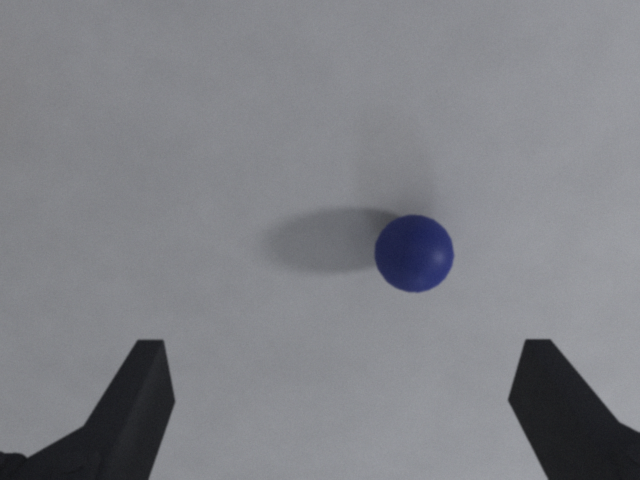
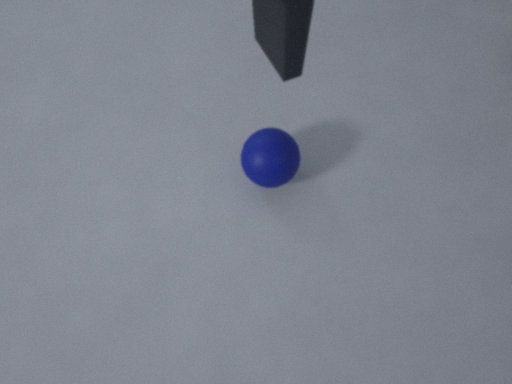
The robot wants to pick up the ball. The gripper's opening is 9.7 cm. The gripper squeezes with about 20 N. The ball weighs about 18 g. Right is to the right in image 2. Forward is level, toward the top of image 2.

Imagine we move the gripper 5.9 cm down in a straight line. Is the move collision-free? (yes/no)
yes
